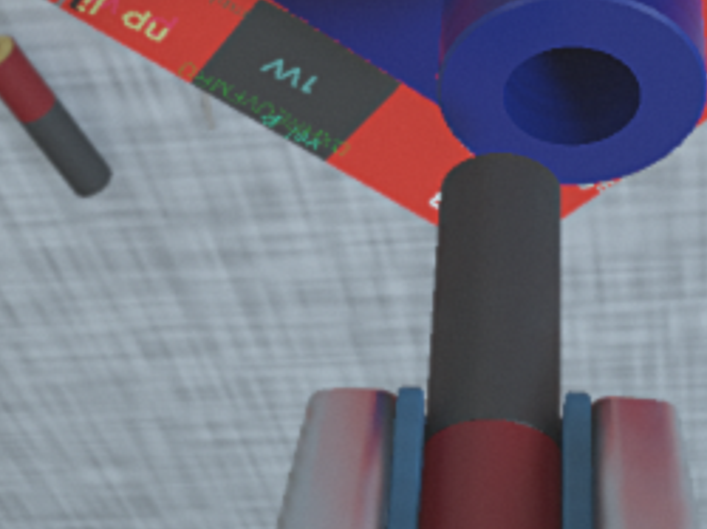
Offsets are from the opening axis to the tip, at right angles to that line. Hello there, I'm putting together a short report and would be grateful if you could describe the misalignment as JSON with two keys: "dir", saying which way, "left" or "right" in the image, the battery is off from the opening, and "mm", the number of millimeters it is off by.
{"dir": "left", "mm": 6.1}

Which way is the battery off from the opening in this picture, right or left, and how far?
Left, 6.1 mm

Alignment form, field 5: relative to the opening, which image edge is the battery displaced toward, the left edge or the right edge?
Left edge

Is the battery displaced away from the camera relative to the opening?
Yes

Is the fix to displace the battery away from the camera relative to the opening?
No
